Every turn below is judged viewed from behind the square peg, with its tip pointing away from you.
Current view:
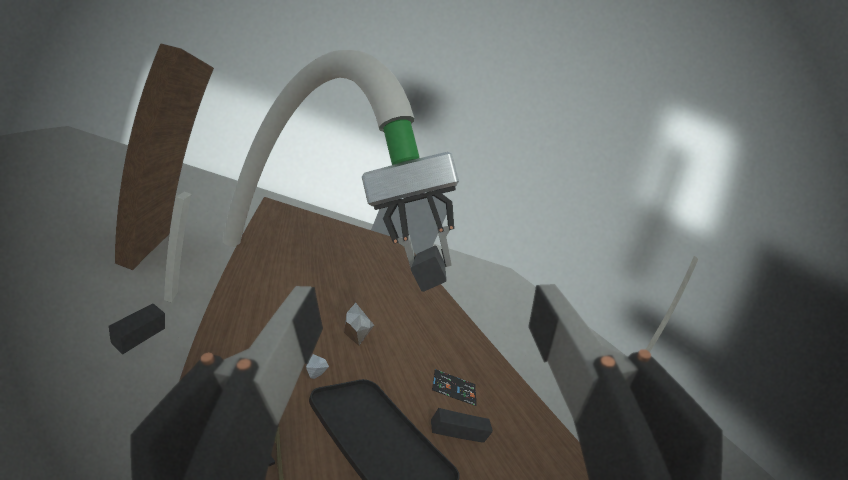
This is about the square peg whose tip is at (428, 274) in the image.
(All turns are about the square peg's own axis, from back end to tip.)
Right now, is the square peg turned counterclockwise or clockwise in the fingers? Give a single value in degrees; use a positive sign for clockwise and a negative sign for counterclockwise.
+12
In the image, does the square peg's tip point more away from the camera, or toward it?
toward
